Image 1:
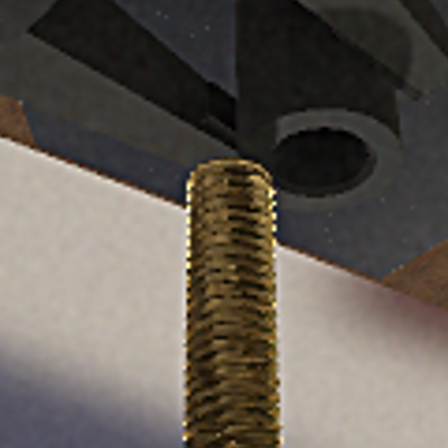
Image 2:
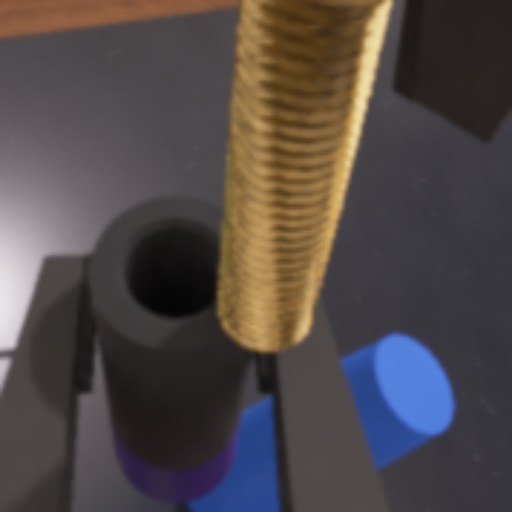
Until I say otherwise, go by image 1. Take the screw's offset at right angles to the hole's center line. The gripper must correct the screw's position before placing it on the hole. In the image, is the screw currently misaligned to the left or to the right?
To the left
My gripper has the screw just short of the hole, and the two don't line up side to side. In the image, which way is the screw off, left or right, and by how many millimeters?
Left, 12 mm
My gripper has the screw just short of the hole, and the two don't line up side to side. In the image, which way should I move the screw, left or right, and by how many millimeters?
Right, 12 mm
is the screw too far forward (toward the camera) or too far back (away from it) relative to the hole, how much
too far back, 3 mm
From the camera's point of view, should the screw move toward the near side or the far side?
Toward the near side.
